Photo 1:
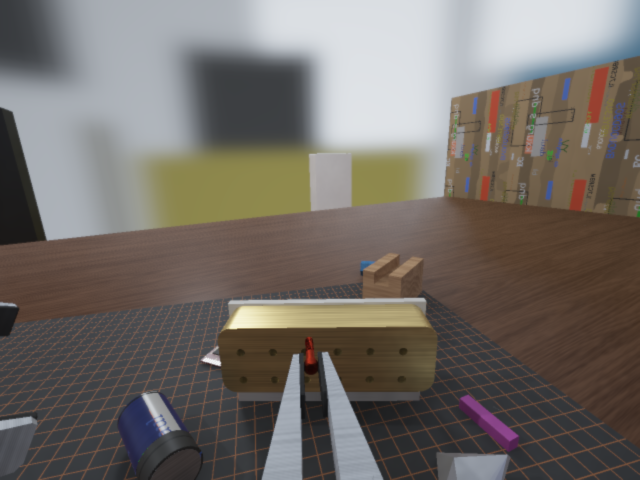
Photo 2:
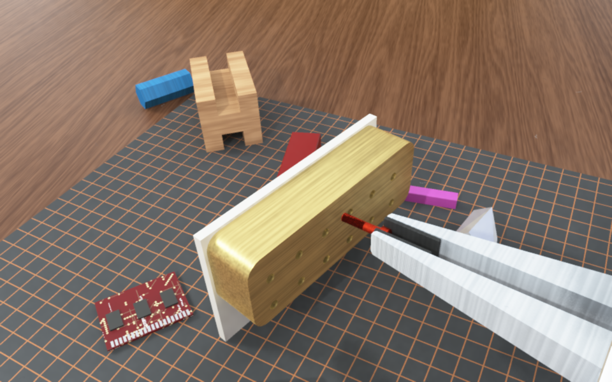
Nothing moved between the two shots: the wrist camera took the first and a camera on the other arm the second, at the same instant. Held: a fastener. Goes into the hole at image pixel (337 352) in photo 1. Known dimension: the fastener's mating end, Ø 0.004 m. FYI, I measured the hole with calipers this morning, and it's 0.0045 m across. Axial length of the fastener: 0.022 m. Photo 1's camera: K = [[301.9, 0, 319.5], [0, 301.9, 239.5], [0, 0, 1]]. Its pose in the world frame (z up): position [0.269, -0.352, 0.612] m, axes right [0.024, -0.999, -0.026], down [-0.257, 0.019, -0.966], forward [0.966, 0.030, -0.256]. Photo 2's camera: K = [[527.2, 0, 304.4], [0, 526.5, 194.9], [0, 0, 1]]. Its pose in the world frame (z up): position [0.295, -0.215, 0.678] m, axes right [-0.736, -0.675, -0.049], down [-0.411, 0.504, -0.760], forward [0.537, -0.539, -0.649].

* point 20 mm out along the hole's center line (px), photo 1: (339, 378)
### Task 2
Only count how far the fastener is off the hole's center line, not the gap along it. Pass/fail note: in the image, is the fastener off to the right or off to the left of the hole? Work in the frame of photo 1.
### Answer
Off to the left
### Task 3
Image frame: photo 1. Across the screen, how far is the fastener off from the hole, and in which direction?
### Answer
14.6 mm to the left
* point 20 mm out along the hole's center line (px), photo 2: (385, 232)
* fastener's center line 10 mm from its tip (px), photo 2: (363, 225)
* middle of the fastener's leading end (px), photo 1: (308, 340)
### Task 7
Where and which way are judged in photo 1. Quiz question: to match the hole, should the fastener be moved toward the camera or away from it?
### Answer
Away from it
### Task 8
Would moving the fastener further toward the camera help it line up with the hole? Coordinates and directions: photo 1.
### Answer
No
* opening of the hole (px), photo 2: (349, 212)
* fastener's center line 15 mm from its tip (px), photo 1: (310, 359)
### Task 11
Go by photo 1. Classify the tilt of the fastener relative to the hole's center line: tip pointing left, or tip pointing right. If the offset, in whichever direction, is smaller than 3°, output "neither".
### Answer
left
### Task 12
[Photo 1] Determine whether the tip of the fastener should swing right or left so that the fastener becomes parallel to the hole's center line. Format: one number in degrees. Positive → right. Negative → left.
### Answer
6.0
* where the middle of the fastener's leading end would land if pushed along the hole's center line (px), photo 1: (309, 331)
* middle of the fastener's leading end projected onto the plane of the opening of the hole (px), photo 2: (329, 208)
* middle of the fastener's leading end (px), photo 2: (343, 216)
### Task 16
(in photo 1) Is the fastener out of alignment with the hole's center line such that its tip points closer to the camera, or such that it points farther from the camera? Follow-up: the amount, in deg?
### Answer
0.8° farther
